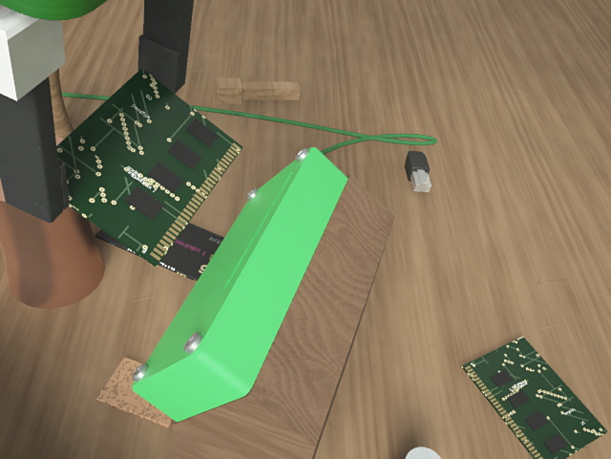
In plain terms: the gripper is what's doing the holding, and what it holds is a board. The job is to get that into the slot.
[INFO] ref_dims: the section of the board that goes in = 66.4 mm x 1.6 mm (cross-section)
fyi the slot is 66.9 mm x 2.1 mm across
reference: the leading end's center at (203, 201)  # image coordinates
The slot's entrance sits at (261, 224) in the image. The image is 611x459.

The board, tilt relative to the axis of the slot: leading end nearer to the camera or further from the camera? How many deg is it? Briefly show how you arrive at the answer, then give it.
If it were straight, the board would be seen about 83° from end-on
It's seen about 89° from end-on
Its rear end leans 89 - 83 = 6° further from the camera, so its leading end points nearer to the camera
Final answer: nearer, 6°

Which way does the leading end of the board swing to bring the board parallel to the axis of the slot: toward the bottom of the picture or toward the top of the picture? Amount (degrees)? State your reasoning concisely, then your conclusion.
Leading end at (203, 201)
30 mm back along its center line: (134, 149)
If it were straight, that would be at (137, 144)
The difference has a component of 6.3 px toward the bottom of the picture
At about 2.88 px/mm, that's 6.3 / 2.88 = 2.2 mm
Its rear end leans asin(2.2 / 30) = 4° that way, so its leading end points toward the top of the picture
Final answer: down, 4°
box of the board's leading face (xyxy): [157, 148, 241, 264]
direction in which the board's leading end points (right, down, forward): [0.78, 0.60, 0.19]

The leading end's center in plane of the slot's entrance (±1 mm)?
no
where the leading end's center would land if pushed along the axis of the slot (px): (248, 239)
